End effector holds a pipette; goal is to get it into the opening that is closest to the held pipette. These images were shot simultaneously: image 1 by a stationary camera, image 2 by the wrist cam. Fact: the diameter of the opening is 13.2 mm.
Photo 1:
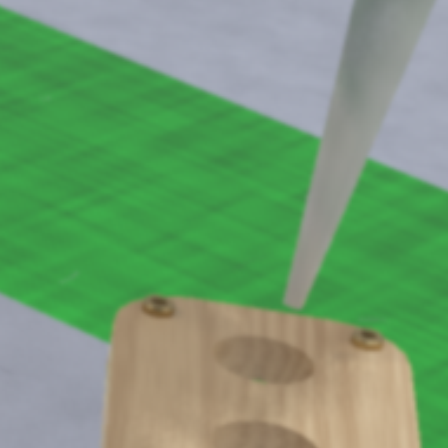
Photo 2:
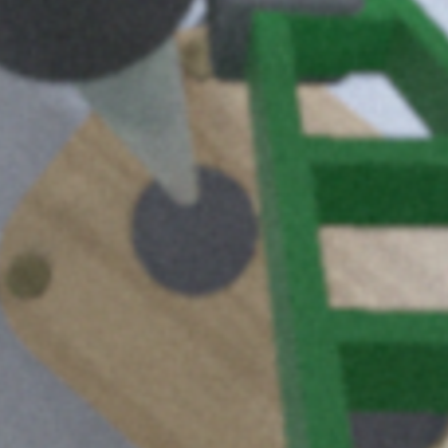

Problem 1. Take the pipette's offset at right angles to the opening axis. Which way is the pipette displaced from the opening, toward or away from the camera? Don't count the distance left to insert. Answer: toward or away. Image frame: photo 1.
away

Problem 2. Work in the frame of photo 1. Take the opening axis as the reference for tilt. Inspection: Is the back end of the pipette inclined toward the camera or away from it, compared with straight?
The back end is inclined 13° away from the camera.

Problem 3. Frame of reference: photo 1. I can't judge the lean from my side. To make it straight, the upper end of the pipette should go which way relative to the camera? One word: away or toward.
toward

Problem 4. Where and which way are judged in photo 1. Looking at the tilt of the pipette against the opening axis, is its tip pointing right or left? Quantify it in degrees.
left, 7°

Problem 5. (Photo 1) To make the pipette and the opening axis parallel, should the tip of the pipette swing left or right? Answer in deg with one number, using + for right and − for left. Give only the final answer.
7
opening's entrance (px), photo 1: (263, 359)
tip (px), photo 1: (292, 305)
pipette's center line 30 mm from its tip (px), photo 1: (366, 81)
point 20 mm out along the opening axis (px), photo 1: (292, 216)
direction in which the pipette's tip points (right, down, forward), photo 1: [-0.31, 0.94, 0.15]
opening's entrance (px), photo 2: (191, 228)
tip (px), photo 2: (185, 192)
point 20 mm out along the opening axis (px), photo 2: (176, 221)
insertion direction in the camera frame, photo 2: [0.15, 0.25, 0.96]
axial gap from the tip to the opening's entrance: 7 mm
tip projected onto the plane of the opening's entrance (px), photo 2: (190, 196)
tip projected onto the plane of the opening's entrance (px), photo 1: (282, 355)
